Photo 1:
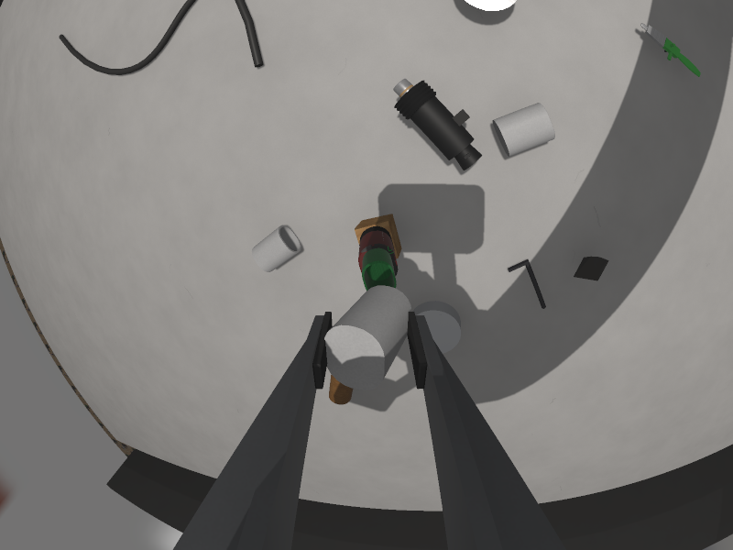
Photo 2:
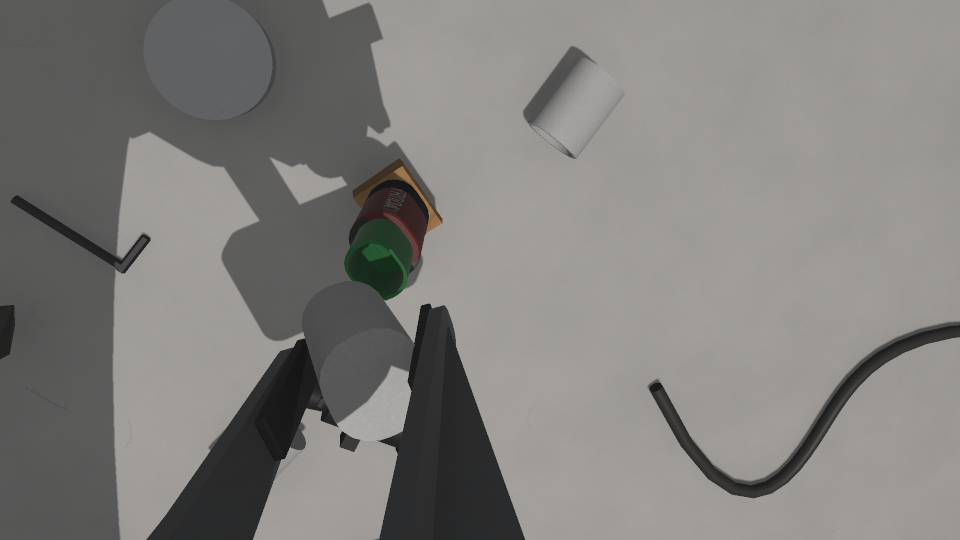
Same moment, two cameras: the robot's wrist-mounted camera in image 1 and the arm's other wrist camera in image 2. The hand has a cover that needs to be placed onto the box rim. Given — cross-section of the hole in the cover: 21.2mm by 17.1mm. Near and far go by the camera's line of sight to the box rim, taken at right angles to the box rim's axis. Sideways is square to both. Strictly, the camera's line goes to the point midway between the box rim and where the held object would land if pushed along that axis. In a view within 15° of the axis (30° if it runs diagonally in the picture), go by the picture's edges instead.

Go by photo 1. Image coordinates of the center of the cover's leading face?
(386,314)

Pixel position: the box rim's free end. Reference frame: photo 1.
(379,279)

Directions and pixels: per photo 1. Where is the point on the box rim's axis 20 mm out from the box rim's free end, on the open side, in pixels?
(380,298)

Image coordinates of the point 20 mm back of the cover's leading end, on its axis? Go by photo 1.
(367,340)

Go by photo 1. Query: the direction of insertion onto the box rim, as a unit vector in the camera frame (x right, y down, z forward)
[0.01, -0.38, 0.92]

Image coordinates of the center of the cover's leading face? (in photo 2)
(349,328)

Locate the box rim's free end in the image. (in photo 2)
(375,271)

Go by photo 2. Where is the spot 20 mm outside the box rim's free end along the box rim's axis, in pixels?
(365,300)

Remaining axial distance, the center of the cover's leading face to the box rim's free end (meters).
0.0347 m

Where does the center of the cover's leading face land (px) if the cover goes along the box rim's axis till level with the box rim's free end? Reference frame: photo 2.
(370,273)

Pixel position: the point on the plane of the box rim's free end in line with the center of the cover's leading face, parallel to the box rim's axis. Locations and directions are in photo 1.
(382,279)

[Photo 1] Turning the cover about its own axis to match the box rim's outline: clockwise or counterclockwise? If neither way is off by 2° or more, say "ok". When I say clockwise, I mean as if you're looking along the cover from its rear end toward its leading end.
counterclockwise

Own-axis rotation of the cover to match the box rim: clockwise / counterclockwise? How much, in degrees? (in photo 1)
16° counterclockwise

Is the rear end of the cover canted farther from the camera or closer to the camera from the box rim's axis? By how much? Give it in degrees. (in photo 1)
3° closer

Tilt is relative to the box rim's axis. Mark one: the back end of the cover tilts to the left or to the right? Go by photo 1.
left
